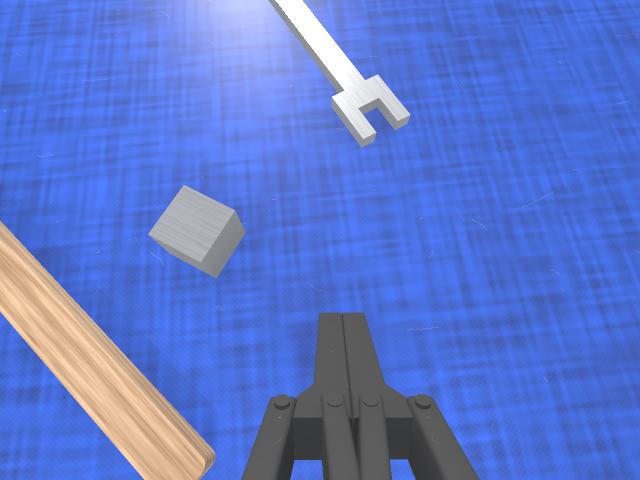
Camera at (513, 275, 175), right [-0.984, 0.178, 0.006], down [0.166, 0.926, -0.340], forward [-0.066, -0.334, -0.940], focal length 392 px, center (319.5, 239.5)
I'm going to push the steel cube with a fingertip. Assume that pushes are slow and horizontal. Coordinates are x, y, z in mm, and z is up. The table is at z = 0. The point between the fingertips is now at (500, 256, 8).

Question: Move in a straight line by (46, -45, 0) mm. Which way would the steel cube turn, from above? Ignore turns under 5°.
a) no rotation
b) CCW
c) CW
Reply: a

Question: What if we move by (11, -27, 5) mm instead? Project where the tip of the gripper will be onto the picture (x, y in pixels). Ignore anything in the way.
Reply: (304, 268)

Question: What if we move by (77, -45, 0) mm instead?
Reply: (152, 258)
